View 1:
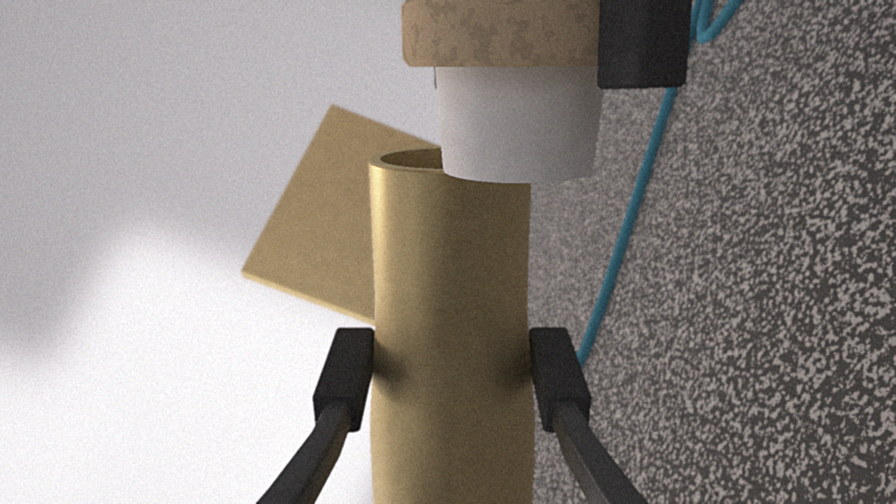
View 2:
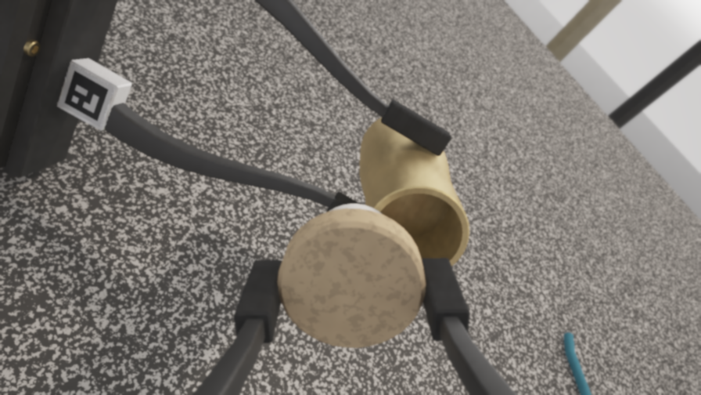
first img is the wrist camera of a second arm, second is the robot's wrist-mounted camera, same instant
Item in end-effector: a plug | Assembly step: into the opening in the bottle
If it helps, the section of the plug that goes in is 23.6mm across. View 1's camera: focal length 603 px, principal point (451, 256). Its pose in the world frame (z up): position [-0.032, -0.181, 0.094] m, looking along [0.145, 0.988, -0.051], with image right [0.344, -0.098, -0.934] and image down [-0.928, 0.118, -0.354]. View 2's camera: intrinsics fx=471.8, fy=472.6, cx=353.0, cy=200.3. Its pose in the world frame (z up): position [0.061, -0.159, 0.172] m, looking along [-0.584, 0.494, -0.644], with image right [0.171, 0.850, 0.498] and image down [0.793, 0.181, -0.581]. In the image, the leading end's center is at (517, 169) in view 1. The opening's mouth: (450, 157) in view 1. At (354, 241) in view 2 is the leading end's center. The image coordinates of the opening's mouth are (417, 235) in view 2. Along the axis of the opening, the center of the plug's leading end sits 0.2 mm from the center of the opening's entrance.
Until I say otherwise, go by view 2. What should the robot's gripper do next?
Move the plug 17 mm right and 1 mm towards the camera. Then push it straight in.
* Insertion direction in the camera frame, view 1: [0.01, 0.95, 0.30]
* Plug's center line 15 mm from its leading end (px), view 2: (352, 270)
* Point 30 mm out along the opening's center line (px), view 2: (430, 300)
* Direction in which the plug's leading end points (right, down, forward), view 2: [0.03, -0.38, 0.92]
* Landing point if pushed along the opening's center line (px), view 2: (354, 241)
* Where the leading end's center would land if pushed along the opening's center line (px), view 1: (517, 170)

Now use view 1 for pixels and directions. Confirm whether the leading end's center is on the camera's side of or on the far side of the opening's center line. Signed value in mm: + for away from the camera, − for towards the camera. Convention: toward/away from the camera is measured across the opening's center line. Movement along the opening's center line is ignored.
-13

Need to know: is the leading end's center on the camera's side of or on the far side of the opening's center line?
Camera's side
